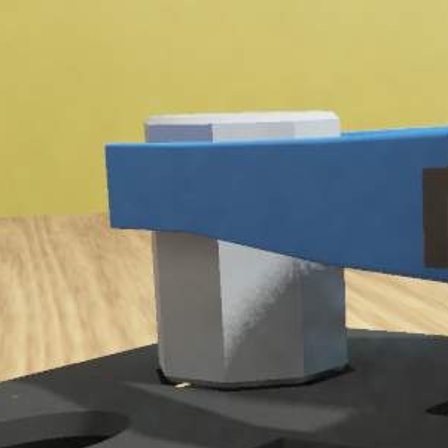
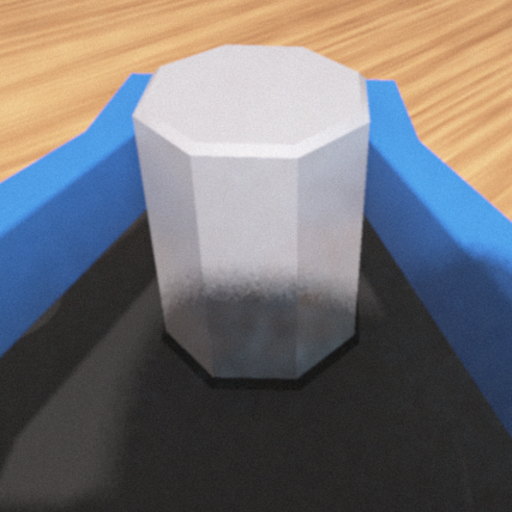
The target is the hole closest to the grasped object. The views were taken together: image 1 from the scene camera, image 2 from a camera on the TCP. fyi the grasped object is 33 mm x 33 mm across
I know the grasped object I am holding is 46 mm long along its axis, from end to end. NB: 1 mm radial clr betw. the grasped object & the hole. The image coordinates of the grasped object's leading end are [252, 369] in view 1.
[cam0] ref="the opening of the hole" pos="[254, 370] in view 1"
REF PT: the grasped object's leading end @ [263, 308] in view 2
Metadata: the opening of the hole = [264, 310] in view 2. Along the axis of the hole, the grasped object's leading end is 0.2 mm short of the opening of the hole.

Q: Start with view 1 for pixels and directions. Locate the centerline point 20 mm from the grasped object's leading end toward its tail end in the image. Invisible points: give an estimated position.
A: [247, 260]
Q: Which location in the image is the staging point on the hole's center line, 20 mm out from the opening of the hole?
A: [249, 261]
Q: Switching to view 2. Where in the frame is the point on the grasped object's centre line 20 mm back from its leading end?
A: [260, 225]
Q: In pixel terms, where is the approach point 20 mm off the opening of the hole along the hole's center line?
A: [261, 227]
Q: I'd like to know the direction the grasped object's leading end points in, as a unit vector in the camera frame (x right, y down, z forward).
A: [-0.03, 0.83, 0.56]
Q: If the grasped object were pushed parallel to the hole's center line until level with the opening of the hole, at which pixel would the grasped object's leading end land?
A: [263, 309]
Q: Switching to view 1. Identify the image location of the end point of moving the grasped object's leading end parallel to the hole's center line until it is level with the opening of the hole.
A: [252, 370]
